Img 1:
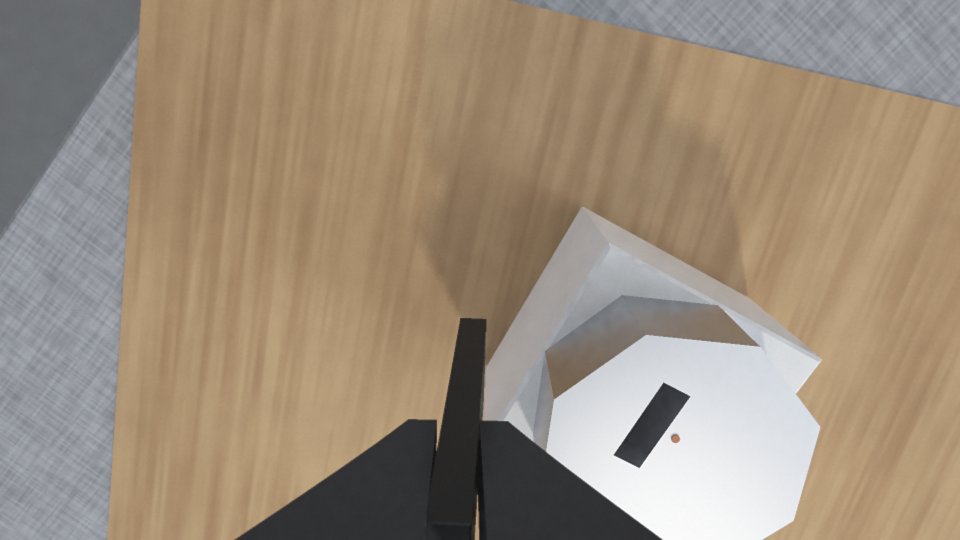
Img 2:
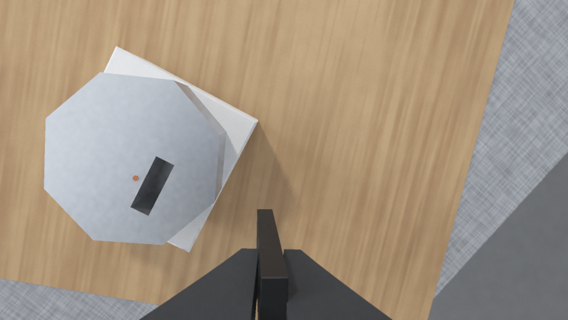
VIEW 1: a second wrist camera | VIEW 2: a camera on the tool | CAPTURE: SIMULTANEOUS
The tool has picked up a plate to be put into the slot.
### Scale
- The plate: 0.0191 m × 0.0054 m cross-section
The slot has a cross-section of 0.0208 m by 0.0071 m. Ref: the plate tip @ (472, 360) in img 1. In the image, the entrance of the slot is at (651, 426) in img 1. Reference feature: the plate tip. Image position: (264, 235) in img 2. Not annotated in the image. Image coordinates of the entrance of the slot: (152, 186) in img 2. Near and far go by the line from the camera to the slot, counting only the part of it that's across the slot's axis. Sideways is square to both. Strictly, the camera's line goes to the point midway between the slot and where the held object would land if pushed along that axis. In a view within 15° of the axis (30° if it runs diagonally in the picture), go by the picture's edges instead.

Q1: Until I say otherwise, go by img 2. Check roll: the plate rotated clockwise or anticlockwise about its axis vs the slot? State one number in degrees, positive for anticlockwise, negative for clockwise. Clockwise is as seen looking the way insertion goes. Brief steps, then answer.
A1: Across its leading end, its midline runs from (256, 235) to (271, 235)
Matched to the slot, that would run from (257, 232) to (270, 238)
So it's rolled about 27° anticlockwise
Answer: 27

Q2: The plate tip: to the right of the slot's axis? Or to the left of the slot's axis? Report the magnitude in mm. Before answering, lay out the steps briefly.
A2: Leading end at (264, 235), slot at (152, 186)
Gap along the axis ≈ 4.5 mm
Pushed straight in, it lands at (264, 231)
Its miss has a component of 120.0 px to the right
Scale that way ≈ 2.77 px/mm
Offset = 120.0 / 2.77 = 43.3 mm
Answer: 43.3 mm right

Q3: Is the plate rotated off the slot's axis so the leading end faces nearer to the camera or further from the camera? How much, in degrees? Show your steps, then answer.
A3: If it were straight, the plate would be seen about 18° from end-on
It's seen about 17° from end-on
Its tail end leans 18 - 17 = 1° nearer to the camera, so its leading end points further from the camera
Answer: 1° further
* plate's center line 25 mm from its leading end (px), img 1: (465, 425)
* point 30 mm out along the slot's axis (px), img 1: (691, 514)
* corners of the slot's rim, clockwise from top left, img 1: (663, 382), (690, 396), (639, 468), (613, 455)
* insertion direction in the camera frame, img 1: [0.02, -0.28, 0.96]
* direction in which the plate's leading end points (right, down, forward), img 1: [0.04, -0.31, 0.95]
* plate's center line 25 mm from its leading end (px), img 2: (266, 260)
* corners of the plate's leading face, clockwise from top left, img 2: (257, 209), (272, 209), (271, 261), (256, 261)
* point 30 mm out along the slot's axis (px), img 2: (121, 207)
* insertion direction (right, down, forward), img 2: [-0.07, -0.12, 0.99]
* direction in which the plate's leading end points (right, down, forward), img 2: [-0.08, -0.09, 0.99]
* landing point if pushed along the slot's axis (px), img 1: (473, 351)
